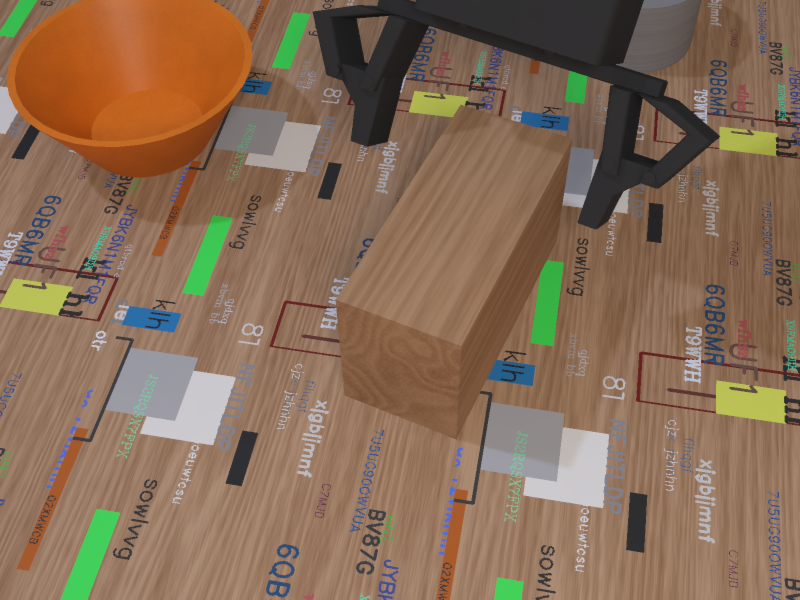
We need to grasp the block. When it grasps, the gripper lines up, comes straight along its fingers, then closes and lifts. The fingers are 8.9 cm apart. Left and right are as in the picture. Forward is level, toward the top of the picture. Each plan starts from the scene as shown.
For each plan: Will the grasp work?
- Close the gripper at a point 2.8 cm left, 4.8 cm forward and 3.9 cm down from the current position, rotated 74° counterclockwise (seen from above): No
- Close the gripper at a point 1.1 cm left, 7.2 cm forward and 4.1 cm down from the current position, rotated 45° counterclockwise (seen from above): No
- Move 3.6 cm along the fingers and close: Yes
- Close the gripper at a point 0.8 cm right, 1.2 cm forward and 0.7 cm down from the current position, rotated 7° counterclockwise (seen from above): Yes
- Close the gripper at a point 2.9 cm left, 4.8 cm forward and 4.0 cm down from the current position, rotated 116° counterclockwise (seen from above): No
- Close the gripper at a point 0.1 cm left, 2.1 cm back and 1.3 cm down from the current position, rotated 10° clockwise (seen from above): Yes
